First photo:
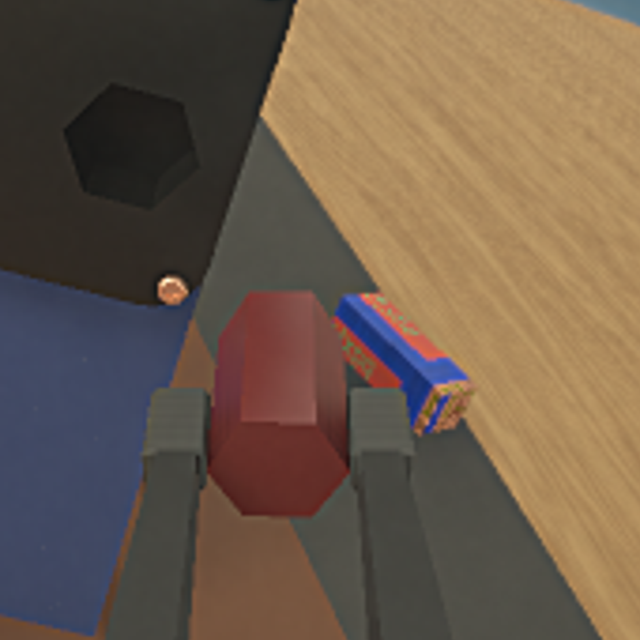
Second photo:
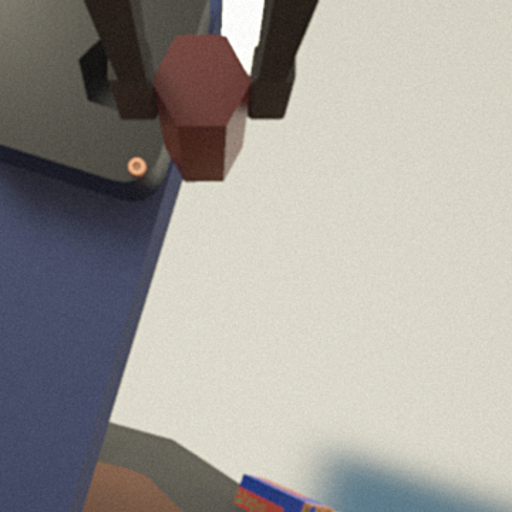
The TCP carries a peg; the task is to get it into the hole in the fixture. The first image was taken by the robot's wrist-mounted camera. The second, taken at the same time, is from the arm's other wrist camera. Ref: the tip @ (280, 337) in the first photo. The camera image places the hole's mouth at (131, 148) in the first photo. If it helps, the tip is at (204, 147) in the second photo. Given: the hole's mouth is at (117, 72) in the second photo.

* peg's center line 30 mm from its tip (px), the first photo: (278, 448)
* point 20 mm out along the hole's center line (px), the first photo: (115, 196)
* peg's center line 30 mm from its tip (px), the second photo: (202, 92)
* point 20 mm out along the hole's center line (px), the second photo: (105, 29)
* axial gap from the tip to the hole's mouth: 15.9 mm
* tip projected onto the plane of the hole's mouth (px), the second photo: (204, 170)
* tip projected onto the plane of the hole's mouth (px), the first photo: (281, 291)

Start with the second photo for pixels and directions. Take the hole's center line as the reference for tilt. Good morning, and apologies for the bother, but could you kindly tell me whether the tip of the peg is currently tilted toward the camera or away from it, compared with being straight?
Away

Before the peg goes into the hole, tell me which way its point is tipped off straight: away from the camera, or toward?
Away

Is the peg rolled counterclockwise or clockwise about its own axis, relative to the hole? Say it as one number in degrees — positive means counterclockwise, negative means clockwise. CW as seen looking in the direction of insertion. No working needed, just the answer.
18

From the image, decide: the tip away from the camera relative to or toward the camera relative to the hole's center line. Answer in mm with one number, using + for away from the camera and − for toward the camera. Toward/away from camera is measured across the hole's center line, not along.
-33.3

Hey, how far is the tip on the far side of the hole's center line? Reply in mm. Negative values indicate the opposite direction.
-33.3
